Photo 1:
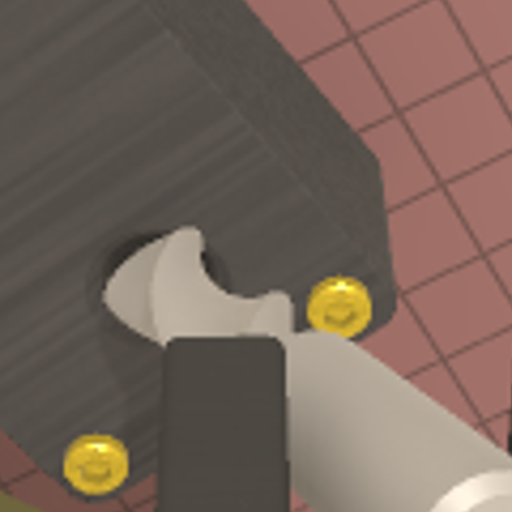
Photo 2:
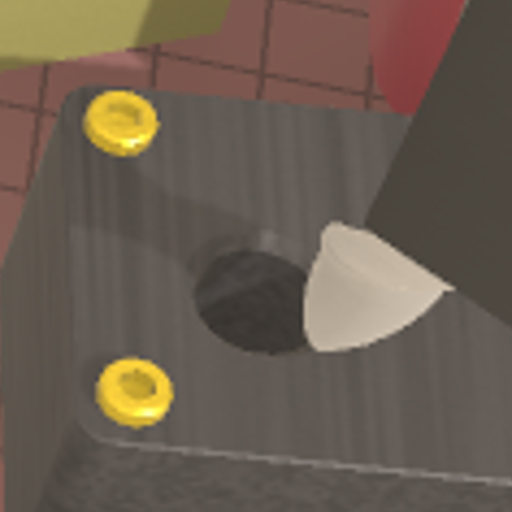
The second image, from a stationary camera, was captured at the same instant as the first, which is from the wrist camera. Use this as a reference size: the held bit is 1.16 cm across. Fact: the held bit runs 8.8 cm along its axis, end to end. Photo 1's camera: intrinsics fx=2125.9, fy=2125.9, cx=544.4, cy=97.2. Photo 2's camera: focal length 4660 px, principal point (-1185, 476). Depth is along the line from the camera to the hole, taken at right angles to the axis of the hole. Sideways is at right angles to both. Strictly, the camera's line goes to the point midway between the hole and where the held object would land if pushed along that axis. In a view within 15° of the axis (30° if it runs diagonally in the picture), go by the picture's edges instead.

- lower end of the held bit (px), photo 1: (154, 270)
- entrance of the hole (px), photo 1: (158, 290)
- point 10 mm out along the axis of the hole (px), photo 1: (155, 344)
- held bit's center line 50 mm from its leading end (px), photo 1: (311, 403)
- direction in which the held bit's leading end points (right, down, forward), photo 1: [-0.41, -0.14, 0.90]
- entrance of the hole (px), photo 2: (262, 293)
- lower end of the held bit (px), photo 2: (333, 293)
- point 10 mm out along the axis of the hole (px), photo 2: (291, 230)
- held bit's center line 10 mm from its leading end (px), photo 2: (372, 272)
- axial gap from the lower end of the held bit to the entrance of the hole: 5.6 mm
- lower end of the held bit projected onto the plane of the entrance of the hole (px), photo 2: (316, 328)
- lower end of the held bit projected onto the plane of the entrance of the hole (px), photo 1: (156, 241)
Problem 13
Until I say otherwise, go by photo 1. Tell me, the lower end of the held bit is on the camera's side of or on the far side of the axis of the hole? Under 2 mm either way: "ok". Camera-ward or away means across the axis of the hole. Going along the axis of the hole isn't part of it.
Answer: camera's side
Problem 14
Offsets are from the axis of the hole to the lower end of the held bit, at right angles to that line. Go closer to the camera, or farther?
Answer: Farther.
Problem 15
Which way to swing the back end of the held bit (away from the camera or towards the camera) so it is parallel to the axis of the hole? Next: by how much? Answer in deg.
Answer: away, 20°
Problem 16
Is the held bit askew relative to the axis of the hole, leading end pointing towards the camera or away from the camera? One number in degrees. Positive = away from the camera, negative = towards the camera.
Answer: 20
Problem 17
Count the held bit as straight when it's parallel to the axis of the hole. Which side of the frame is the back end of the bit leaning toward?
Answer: Right
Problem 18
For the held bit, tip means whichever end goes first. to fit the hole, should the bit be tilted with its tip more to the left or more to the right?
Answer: right
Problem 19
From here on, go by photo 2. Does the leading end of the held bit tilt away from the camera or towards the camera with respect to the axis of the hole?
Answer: away
